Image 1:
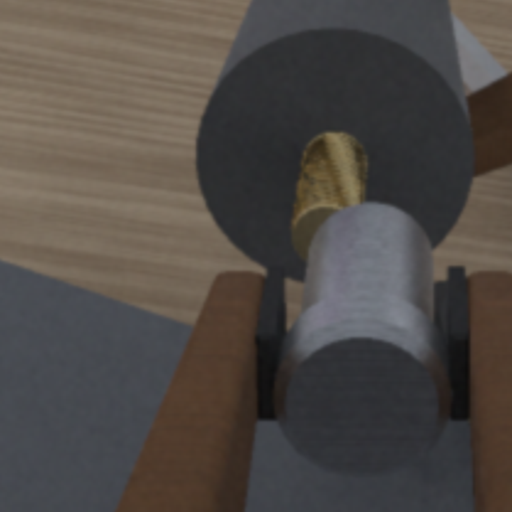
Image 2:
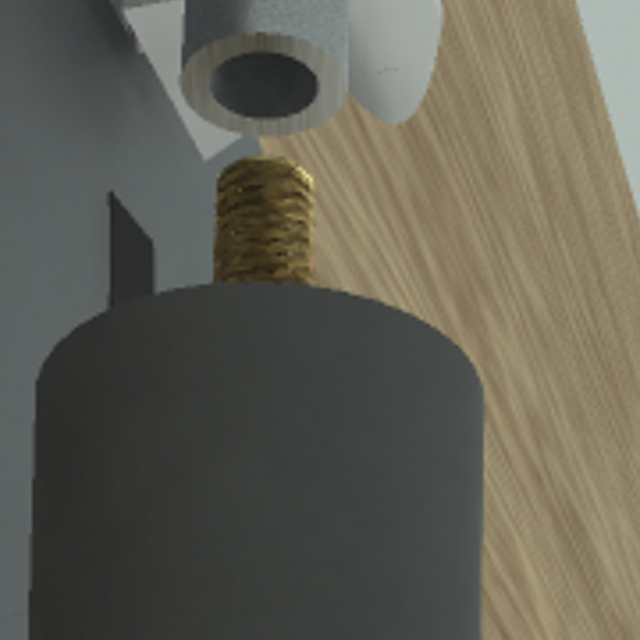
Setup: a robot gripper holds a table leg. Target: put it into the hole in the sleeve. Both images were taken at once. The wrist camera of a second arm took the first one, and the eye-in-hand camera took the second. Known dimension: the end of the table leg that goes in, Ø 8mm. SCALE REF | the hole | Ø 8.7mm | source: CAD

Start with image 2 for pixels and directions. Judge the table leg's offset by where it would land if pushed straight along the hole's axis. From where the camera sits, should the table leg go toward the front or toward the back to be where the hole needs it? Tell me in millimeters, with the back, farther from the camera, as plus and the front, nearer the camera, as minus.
-5.1 mm
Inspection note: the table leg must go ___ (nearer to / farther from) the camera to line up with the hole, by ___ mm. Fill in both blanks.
Nearer to, 5.1 mm
